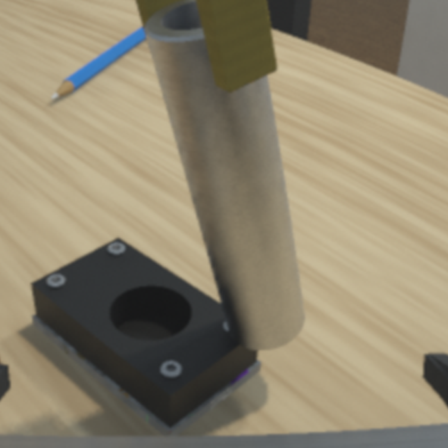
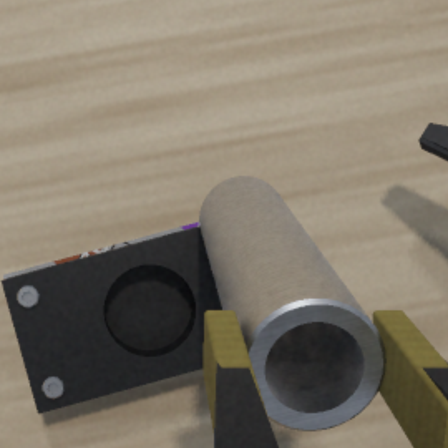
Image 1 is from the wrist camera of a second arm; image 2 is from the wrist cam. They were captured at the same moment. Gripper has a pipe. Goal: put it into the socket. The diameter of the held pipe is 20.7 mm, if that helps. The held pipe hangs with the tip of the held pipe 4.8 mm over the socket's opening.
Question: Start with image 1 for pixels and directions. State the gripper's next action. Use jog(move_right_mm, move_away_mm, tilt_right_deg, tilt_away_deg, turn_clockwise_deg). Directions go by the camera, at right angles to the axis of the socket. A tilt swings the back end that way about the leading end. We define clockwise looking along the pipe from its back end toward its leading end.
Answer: jog(-31.1, 5.7, 14, 7, 0)
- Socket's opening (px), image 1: (150, 311)
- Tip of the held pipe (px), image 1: (266, 319)
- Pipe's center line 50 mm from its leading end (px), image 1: (233, 167)
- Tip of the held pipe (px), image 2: (242, 218)
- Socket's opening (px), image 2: (150, 310)
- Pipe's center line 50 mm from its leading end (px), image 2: (275, 286)
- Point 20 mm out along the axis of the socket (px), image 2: (154, 319)
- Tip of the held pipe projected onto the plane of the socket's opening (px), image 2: (239, 218)
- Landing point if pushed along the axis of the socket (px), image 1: (264, 332)

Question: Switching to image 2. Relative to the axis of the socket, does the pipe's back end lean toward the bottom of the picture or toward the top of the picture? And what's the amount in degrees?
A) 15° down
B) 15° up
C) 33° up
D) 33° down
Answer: A
